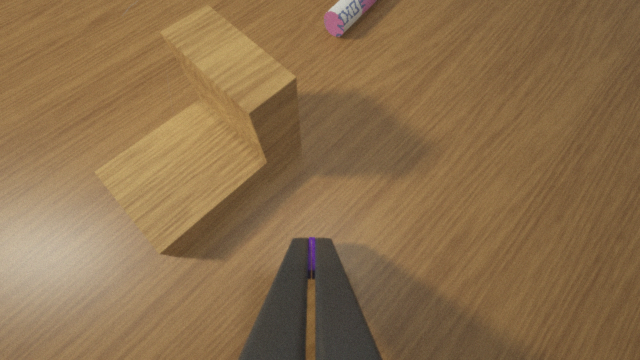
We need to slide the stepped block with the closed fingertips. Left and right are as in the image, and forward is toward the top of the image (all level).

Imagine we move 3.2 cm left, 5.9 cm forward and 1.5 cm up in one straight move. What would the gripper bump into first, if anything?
The stepped block

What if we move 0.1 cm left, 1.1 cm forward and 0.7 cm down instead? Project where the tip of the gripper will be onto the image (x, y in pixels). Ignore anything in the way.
(309, 220)

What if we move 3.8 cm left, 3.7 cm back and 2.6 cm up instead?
(181, 357)
